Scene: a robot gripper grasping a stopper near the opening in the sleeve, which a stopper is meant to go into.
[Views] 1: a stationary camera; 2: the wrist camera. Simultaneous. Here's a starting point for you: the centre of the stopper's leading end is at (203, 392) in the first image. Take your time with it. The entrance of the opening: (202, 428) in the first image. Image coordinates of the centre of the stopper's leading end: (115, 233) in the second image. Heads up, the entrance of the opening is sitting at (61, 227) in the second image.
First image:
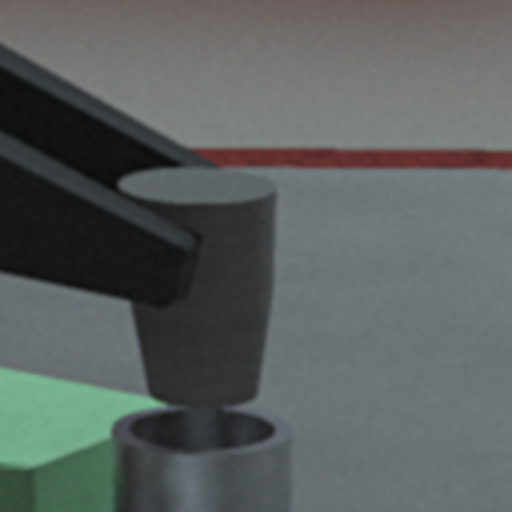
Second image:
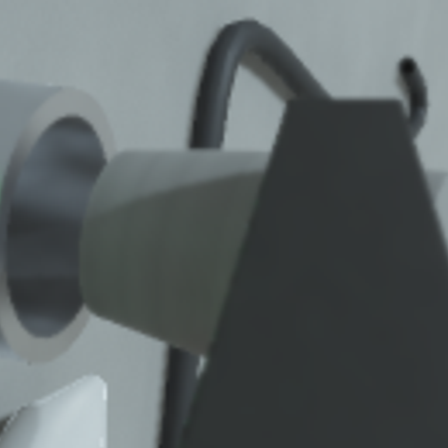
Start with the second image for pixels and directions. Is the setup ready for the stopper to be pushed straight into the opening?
Yes. It's lined up and straight, so slide it straight in.
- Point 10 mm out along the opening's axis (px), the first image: (201, 361)
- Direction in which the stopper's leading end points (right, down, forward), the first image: [-0.06, 0.90, 0.43]
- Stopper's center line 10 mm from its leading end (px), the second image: (216, 253)
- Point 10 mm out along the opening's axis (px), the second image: (160, 244)
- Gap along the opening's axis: 5.4 mm
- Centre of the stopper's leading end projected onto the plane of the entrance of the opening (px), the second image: (62, 225)
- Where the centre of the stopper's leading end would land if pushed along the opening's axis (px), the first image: (204, 428)
